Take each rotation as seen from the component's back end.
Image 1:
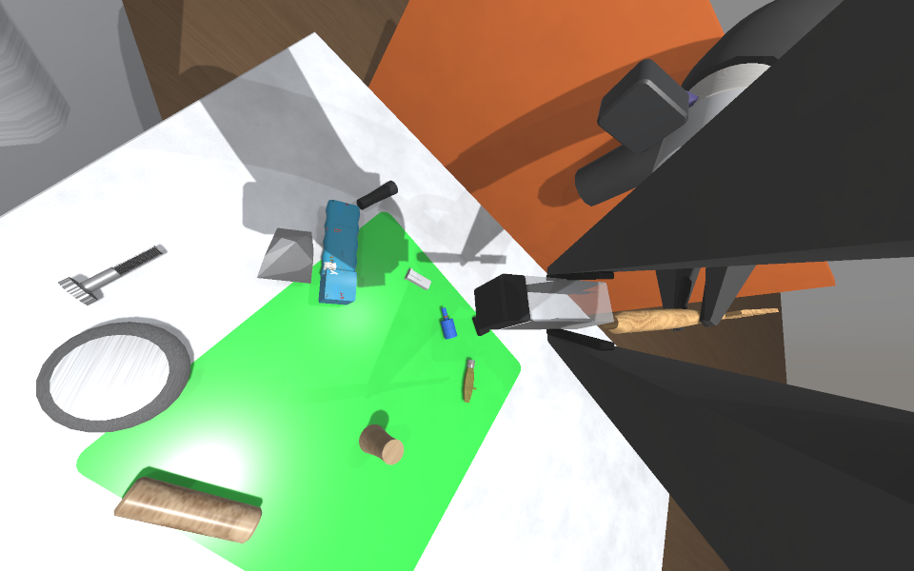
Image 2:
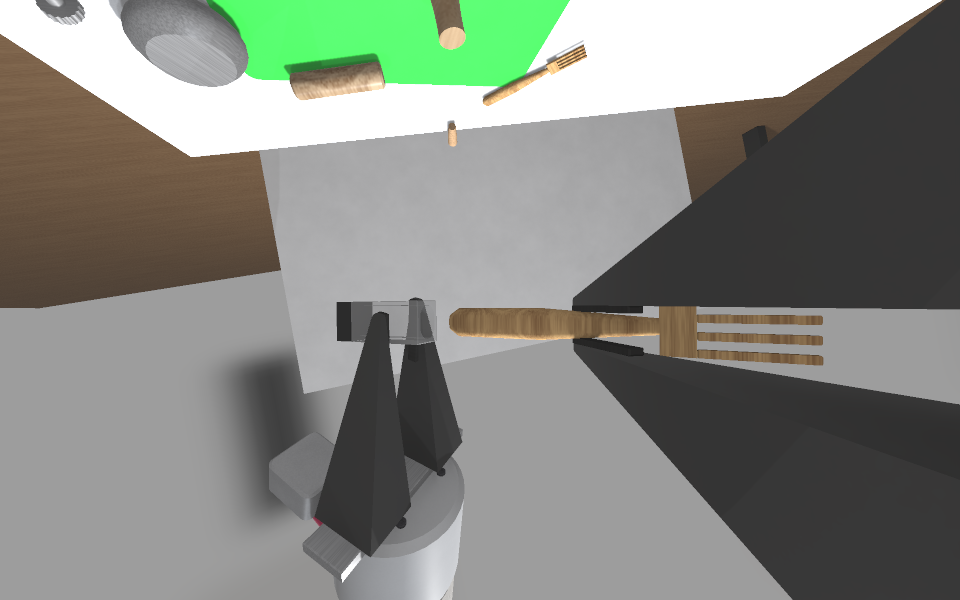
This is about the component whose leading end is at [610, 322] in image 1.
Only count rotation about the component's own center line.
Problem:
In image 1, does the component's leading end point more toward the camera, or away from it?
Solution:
Toward
